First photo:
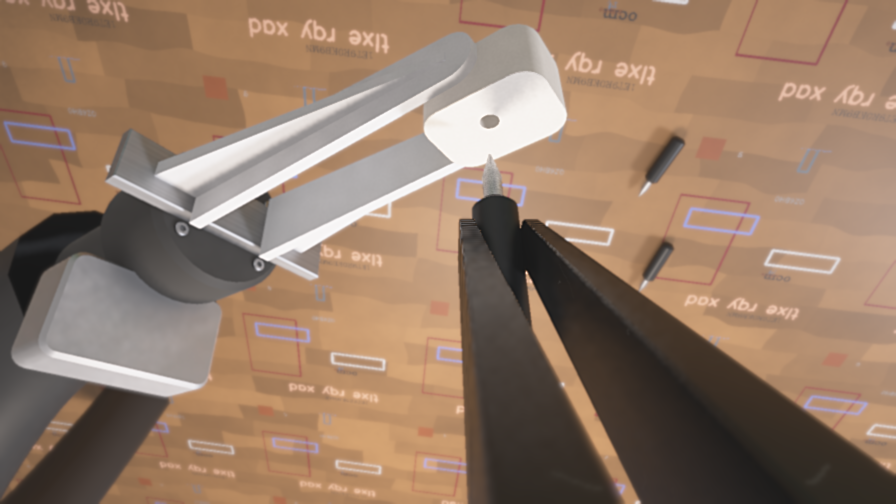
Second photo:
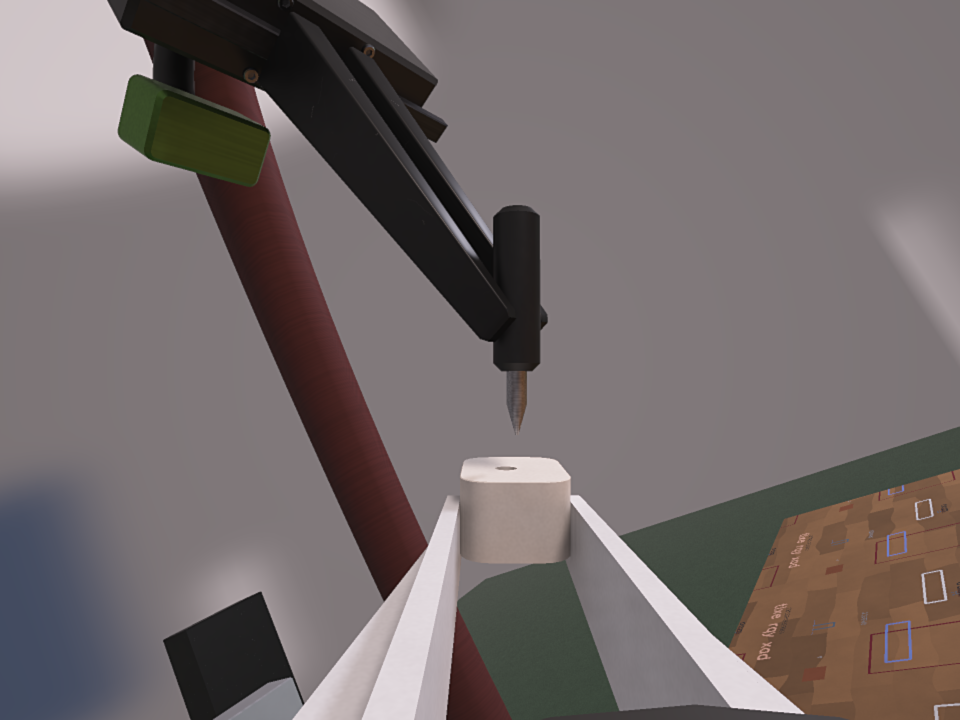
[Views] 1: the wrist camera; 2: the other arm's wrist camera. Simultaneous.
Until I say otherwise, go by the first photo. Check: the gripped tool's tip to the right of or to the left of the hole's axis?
Left

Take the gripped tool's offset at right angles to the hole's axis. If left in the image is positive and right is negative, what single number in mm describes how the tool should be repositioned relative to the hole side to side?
-0.8 mm

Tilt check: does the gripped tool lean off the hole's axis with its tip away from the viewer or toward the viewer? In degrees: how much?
0 degrees

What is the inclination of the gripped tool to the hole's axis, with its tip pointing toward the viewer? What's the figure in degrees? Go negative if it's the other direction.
0

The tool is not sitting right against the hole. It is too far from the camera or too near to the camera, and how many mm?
Too far from the camera, by 3.4 mm.
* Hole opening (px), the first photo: x=489, y=121
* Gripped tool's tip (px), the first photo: x=489, y=154
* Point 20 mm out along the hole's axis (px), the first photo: x=495, y=179
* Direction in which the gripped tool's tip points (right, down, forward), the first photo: [-0.03, -0.87, 0.50]
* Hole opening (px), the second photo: x=505, y=468
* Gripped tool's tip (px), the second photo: x=516, y=434
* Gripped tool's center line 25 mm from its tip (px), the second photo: x=516, y=335
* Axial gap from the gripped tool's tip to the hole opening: 8.8 mm
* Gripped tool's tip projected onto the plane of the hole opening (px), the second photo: x=516, y=469
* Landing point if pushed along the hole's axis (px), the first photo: x=487, y=130

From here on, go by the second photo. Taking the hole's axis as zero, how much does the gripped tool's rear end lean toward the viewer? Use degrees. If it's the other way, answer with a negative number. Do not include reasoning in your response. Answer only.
0
